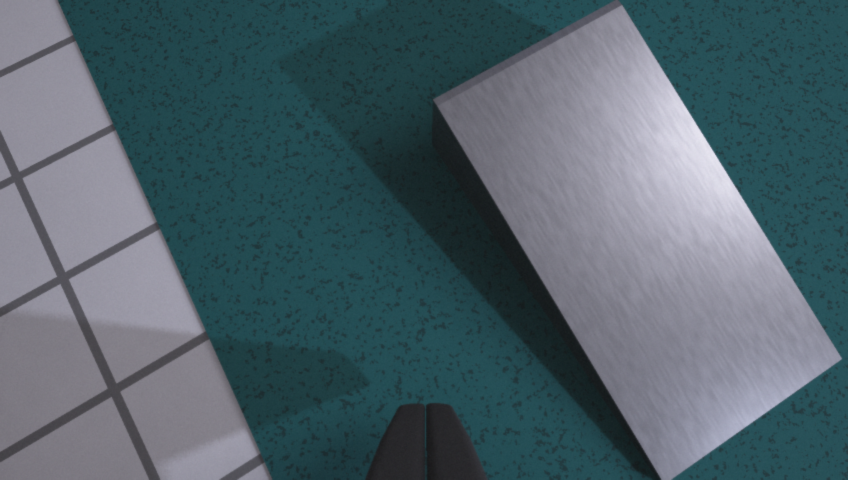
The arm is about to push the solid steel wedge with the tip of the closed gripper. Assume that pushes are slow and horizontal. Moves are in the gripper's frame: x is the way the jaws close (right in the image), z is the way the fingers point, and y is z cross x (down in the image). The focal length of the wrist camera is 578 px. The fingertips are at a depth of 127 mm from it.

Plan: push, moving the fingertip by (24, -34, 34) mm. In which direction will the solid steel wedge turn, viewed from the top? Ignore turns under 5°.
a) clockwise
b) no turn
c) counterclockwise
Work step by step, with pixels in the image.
The push goes from (425, 411) to (522, 205).
In the image, it goes mostly up.
The center of mass is at (600, 194). Projected to the push's height, it's at (604, 189).
The push's line passes left of the center of mass.
Pushing up, left of the center of mass, turns it clockwise.
Answer: a

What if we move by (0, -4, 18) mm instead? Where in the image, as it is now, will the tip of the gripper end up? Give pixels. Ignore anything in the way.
(424, 344)

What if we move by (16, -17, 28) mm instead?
(488, 276)
